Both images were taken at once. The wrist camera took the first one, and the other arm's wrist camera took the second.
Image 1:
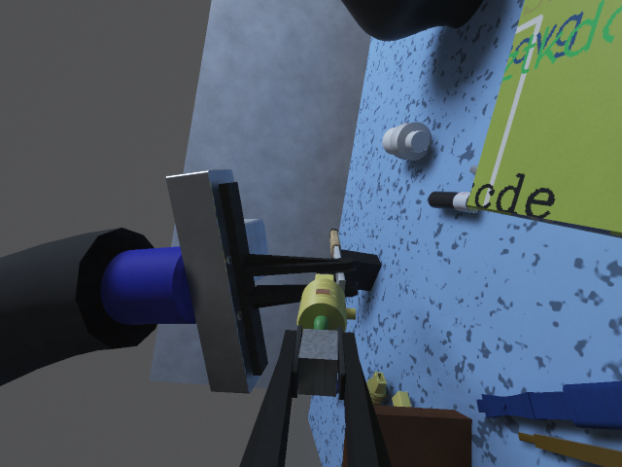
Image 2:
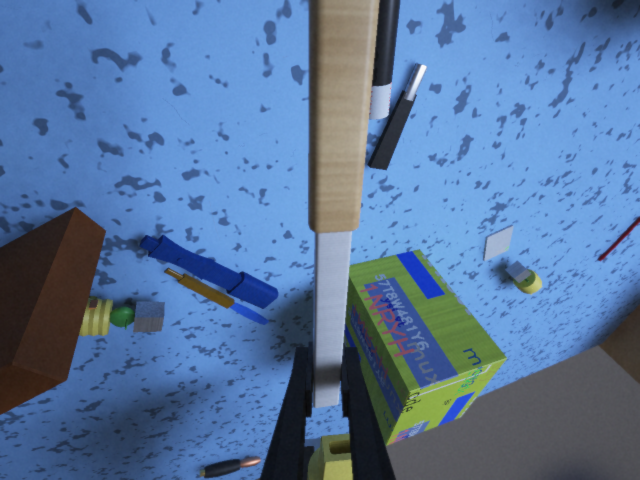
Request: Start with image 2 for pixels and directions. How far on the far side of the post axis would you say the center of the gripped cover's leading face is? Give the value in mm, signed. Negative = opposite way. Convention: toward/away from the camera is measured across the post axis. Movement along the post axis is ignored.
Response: -7.5
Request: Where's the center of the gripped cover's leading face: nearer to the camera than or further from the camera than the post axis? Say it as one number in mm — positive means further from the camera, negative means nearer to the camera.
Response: -7.5
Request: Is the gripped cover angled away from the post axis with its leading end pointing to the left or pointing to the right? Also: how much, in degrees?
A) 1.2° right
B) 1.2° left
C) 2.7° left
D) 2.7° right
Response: D
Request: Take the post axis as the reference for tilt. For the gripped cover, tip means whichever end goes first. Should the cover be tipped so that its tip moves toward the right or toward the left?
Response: Its tip should move toward the left.
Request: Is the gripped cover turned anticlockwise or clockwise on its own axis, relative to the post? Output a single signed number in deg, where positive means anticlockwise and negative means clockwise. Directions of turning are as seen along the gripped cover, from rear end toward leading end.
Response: 2.4
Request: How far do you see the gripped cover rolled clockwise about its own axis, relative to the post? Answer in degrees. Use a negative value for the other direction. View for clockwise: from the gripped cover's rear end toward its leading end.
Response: -2.4
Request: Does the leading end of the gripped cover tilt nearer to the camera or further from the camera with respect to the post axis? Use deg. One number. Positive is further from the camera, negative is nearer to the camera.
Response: 3.0
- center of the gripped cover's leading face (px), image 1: [324, 287]
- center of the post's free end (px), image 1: [341, 287]
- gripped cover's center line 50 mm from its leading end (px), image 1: [319, 356]
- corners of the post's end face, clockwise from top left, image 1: [338, 280], [345, 280], [344, 295], [337, 295]
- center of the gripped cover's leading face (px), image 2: [343, 446]
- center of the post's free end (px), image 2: [325, 401]
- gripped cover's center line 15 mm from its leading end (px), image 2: [338, 472]
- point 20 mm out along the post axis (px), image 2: [323, 435]
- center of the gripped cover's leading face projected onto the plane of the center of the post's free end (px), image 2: [345, 426]
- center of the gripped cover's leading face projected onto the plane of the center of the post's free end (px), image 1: [324, 278]
